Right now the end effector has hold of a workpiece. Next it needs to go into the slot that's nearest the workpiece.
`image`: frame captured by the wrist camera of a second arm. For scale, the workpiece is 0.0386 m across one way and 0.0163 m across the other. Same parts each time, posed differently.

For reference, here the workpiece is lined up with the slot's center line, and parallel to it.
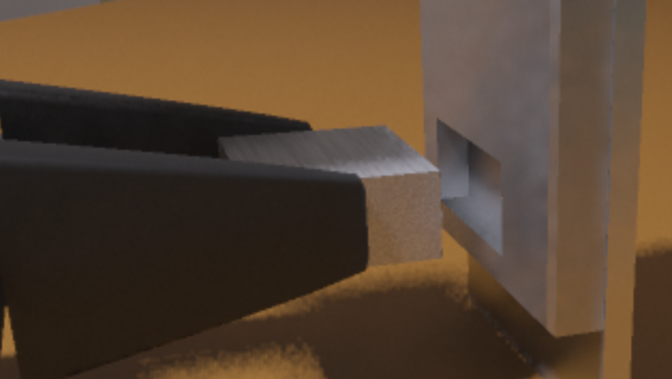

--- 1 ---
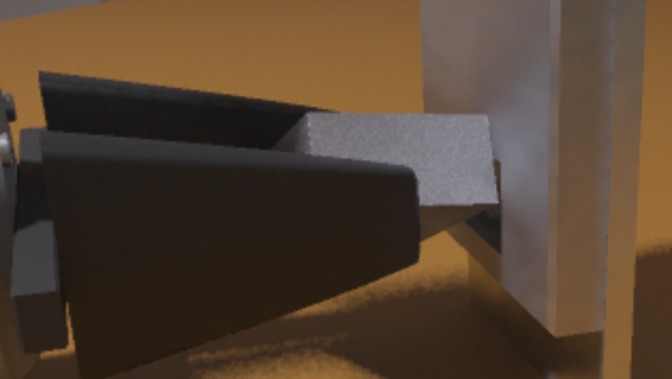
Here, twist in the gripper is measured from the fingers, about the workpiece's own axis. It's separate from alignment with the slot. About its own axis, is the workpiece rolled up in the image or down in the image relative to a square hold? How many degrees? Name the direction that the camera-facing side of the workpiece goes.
up, 27.8 degrees
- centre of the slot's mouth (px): (467, 182)
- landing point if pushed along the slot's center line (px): (467, 182)
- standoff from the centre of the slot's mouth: 3 mm

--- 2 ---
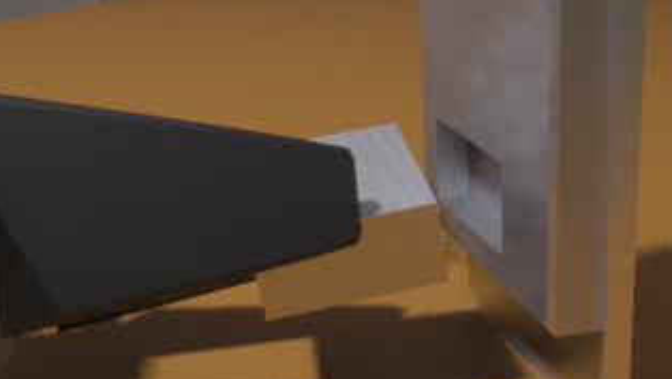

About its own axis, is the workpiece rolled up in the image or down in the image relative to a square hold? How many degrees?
down, 30.2 degrees
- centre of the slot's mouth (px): (467, 182)
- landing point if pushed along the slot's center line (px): (467, 193)
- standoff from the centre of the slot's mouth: 10 mm

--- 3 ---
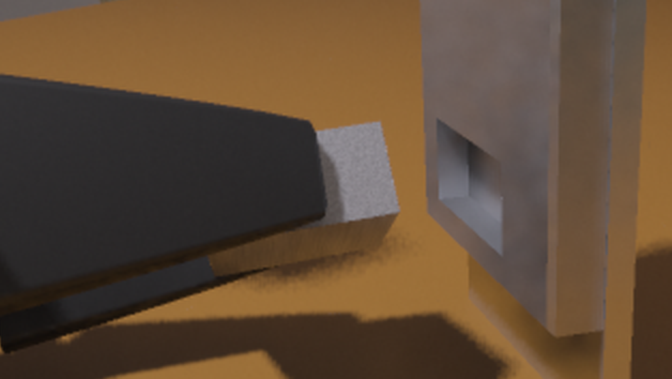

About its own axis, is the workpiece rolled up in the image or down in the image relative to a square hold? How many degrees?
up, 0.2 degrees
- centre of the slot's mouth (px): (467, 182)
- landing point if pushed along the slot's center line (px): (467, 181)
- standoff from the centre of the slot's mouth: 18 mm

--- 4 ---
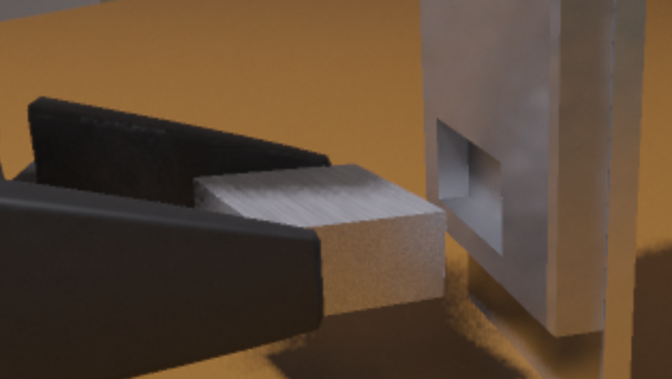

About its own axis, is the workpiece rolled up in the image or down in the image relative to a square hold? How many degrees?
up, 1.0 degrees
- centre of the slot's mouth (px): (467, 182)
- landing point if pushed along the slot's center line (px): (467, 218)
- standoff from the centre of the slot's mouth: 14 mm

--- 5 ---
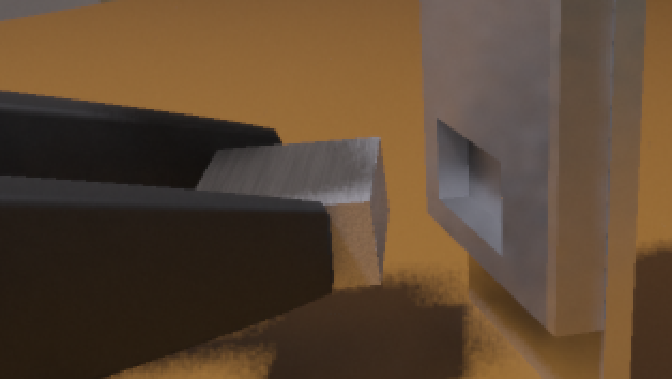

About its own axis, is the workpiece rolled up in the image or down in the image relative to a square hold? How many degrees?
up, 0.8 degrees
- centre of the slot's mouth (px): (467, 182)
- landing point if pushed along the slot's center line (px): (460, 198)
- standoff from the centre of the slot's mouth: 17 mm
